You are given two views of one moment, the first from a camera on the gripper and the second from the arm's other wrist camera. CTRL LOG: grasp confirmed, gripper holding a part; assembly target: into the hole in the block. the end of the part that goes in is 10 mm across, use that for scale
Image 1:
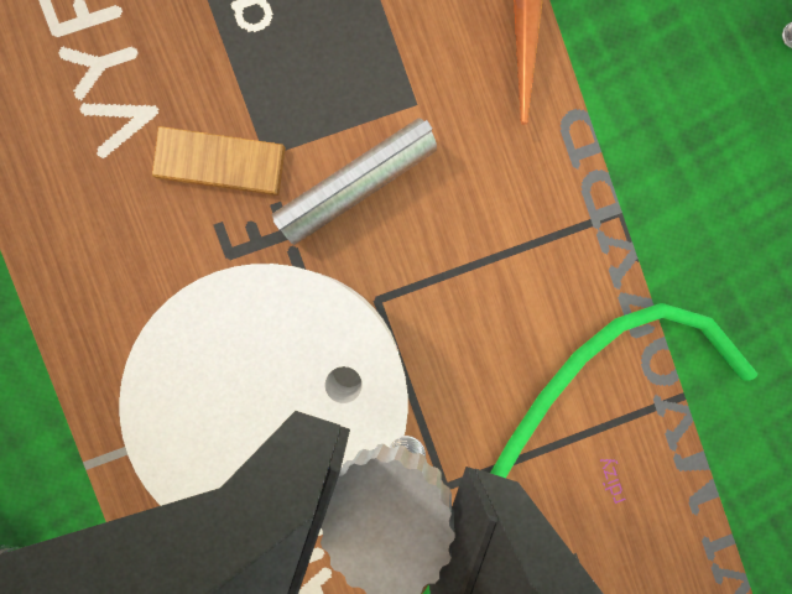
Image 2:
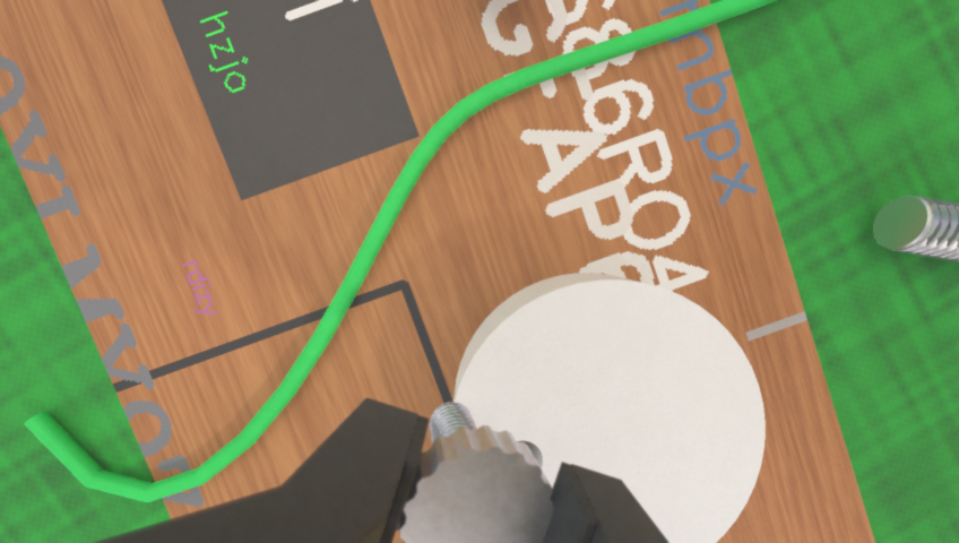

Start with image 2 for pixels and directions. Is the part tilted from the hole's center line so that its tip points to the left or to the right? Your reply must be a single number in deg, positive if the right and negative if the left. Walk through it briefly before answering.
Tip at [450, 421]
30 mm back along its center line: [477, 511]
If it were straight, that would be at [440, 506]
The difference has a component of 36.3 px to the right
At about 6.43 px/mm, that's 36.3 / 6.43 = 5.6 mm
Its tail end leans asin(5.6 / 30) = 11° that way, so its tip points to the left
Final answer: -11
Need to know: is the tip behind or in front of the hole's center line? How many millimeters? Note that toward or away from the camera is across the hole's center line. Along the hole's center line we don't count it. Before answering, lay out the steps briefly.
Image 2: tip at [450, 421], hole at [522, 460]
Image 1: tip at [407, 454], hole at [343, 385]
Let g be the gap along the axis, d the offset away from image 2's camera, and s the offset to the right in image 2
s ≈ -16.5 mm
In image 2 it looks -11.1 mm out along the axis: 0.49 g + 0.86 d + 0.12 s = -11.1
In image 1 it looks 10.1 mm out along the axis: 0.27 g - 0.86 d + 0.44 s = 10.1
Solving: g = 10.8 mm, d = -16.8 mm
Final answer: In front, 16.8 mm
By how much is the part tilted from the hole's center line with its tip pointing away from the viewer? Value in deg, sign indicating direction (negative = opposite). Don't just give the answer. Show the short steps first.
If it were straight, the part would be seen about 24° from end-on
It's seen about 28° from end-on
Its tail end leans 28 - 24 = 4° away from the viewer, so its tip points toward the viewer
Final answer: -4
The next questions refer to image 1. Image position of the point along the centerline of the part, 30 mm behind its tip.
[386, 520]
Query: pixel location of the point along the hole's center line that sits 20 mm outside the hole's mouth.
[334, 406]
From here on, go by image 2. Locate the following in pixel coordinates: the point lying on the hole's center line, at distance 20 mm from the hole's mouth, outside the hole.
[533, 511]
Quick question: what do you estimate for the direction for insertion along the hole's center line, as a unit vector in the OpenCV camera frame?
[-0.02, -0.06, 1.00]
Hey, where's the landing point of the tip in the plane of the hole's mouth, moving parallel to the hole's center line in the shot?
[453, 402]
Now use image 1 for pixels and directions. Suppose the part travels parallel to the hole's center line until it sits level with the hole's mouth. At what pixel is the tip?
[404, 437]
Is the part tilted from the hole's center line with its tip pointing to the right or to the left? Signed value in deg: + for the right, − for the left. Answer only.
11
